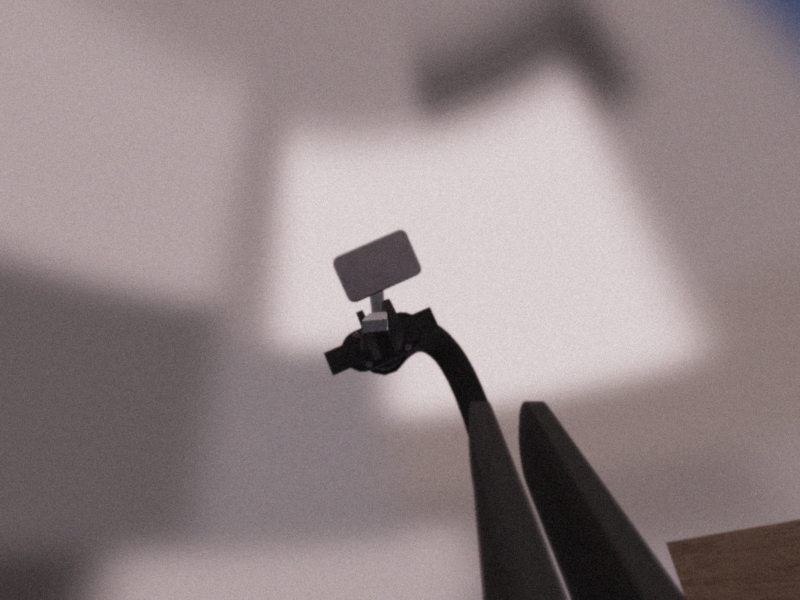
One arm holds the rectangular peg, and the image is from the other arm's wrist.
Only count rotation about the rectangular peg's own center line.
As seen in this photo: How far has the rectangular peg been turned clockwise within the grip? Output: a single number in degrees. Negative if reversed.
18.4
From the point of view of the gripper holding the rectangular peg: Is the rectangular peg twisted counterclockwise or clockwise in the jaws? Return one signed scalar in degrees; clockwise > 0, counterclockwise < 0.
-18.4
